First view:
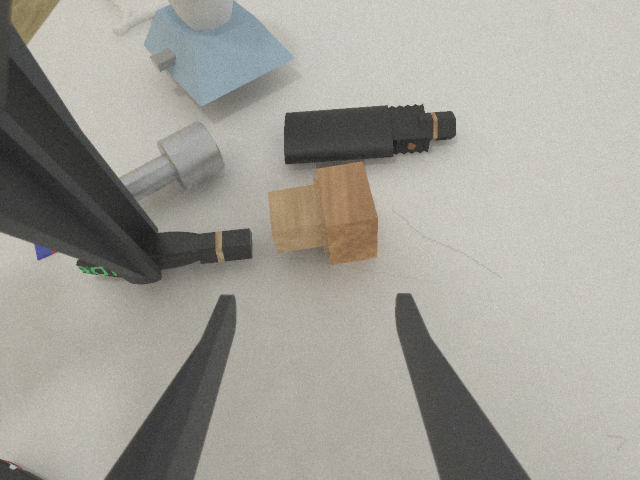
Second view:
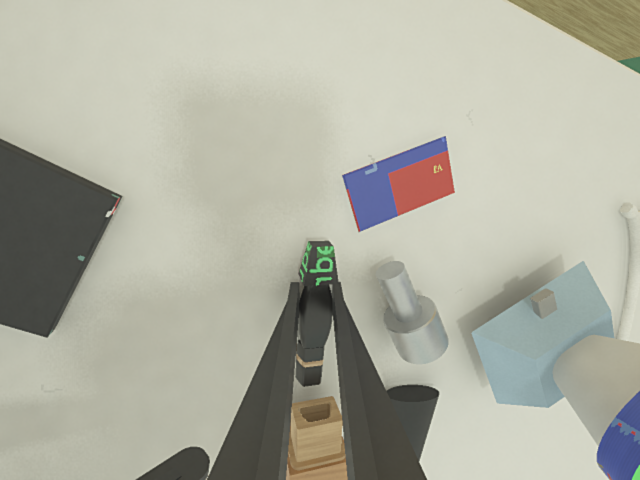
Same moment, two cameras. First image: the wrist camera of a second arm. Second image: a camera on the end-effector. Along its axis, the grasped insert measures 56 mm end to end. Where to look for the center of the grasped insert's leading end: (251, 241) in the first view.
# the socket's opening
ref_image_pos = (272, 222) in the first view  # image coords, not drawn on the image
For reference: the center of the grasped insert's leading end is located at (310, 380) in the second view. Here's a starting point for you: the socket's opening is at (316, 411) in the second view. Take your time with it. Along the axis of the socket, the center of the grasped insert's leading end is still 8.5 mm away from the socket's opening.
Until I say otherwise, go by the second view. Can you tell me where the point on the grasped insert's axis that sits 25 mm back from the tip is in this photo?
(314, 324)
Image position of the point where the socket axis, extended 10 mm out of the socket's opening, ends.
(317, 389)
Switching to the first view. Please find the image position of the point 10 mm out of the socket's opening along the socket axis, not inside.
(242, 227)
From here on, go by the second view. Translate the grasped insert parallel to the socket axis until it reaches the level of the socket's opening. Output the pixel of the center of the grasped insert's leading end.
(309, 398)
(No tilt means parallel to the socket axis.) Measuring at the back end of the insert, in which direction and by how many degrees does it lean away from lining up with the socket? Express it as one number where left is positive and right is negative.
-2°
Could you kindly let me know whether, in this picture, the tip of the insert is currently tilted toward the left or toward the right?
The tip is tilted toward the left.
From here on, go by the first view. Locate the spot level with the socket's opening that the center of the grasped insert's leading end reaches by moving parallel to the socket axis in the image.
(276, 236)
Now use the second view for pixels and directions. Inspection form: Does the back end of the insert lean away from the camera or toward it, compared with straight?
The back end leans 2° toward the camera.
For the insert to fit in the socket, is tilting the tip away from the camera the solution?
No
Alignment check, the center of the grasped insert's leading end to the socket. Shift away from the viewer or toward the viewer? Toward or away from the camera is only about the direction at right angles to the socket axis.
toward
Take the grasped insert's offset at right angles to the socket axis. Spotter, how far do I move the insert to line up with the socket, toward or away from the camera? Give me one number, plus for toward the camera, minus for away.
+6 mm
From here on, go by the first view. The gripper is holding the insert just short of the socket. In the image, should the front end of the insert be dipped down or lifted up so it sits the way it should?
up
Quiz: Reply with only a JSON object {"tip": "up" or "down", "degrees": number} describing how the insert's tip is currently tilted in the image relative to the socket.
{"tip": "down", "degrees": 3}
